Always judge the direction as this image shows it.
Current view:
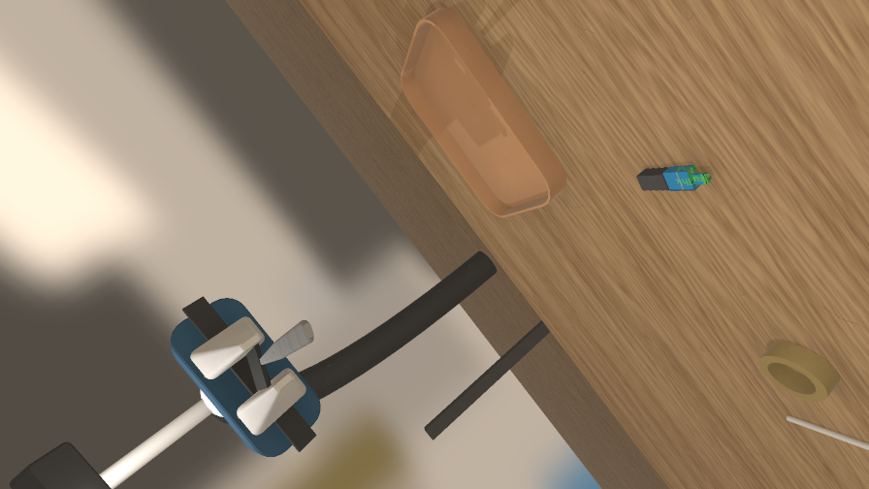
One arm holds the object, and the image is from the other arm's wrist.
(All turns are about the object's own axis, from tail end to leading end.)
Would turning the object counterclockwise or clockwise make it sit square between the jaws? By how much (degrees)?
20 degrees counterclockwise
